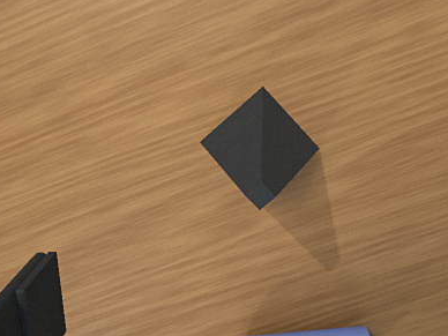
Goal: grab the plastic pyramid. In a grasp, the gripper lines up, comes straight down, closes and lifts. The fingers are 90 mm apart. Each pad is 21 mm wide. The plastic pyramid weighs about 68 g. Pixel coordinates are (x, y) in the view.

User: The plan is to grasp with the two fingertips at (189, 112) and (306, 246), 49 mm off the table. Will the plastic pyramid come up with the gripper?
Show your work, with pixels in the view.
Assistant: Way in: clear.
The fingers overlap it by 22 mm from their tips.
Width at the pads: 22 mm
Once gripped, the pads press on it about 15° from head-on.
Weight: about 68 g
Center of mass: (259, 157), 4 mm horizontally from the middle of where it's gripped
The pads can hold that.
Answer: Yes.
